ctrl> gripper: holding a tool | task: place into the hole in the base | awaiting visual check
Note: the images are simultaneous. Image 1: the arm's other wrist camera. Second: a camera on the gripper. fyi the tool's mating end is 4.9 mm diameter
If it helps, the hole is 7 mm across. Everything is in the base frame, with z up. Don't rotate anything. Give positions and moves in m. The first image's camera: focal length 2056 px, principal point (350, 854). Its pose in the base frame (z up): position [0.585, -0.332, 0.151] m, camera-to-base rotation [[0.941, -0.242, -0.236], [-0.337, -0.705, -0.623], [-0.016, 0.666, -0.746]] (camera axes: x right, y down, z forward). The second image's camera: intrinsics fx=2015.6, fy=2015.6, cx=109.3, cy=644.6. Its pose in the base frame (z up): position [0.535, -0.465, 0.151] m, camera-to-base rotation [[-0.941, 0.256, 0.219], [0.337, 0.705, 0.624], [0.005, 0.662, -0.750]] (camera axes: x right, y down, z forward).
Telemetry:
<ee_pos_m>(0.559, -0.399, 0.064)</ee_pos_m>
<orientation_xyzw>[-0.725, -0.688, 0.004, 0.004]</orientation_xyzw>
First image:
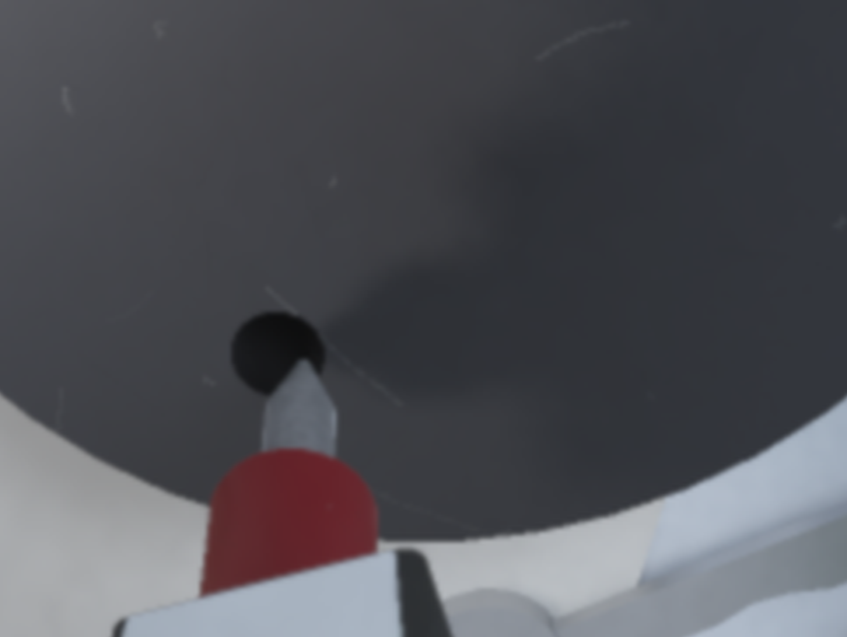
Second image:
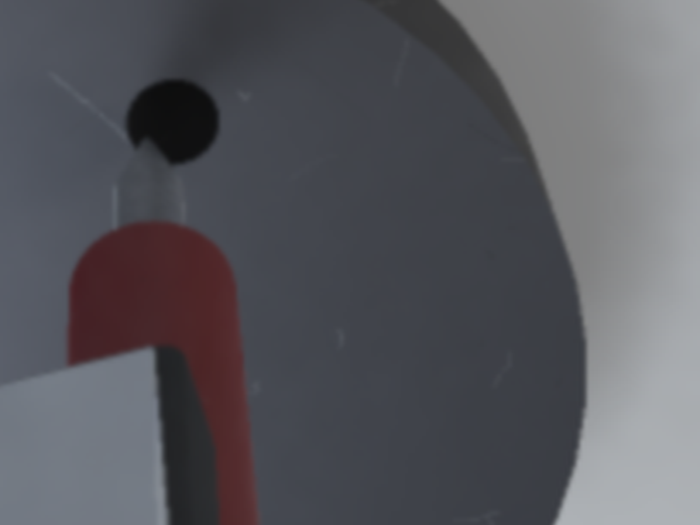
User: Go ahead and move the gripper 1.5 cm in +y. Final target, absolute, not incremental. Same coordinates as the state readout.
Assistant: (0.559, -0.384, 0.064)
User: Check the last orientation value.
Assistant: [-0.725, -0.688, 0.004, 0.004]
